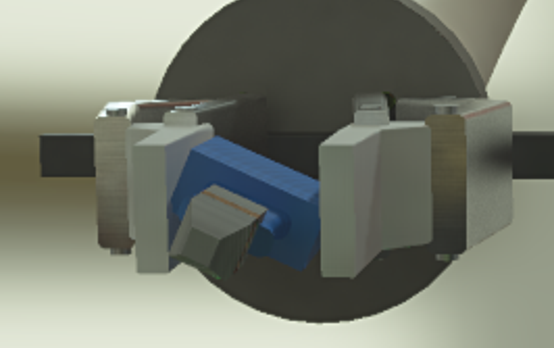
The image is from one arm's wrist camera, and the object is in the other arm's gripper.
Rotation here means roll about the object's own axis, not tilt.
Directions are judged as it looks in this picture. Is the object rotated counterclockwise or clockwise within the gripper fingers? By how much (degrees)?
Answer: Clockwise, 24 degrees
